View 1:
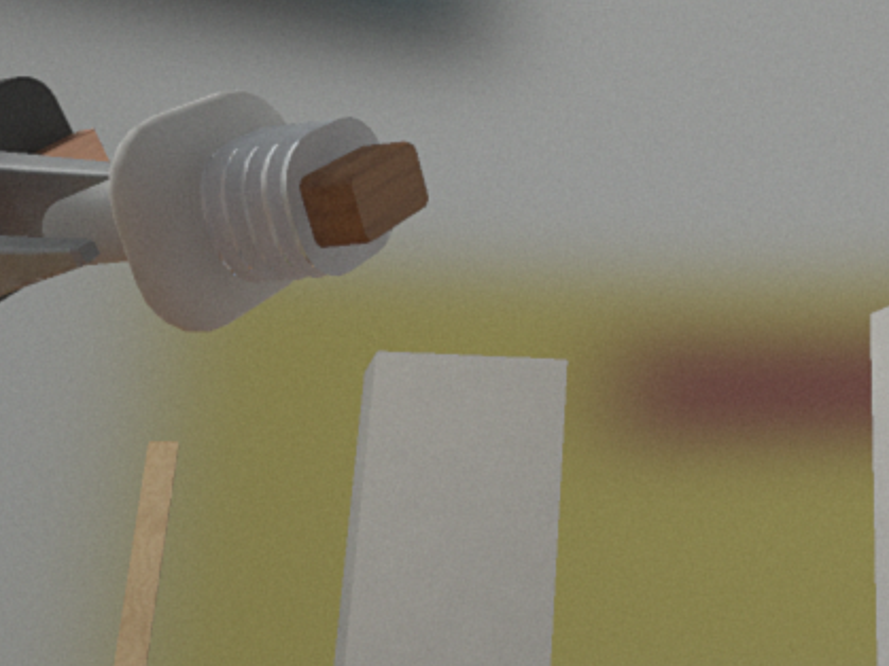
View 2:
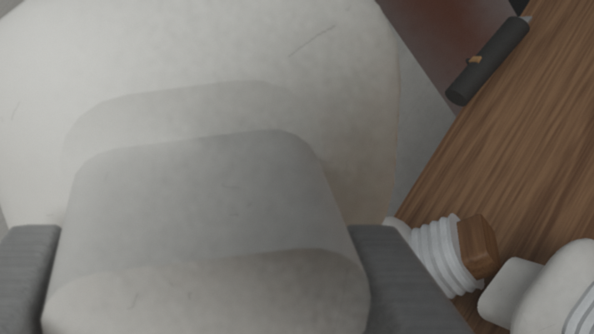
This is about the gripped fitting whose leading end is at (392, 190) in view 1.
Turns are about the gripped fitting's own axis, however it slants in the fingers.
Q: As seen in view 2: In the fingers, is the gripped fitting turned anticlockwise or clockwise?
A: Anticlockwise
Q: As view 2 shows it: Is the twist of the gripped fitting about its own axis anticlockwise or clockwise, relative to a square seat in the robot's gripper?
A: Anticlockwise
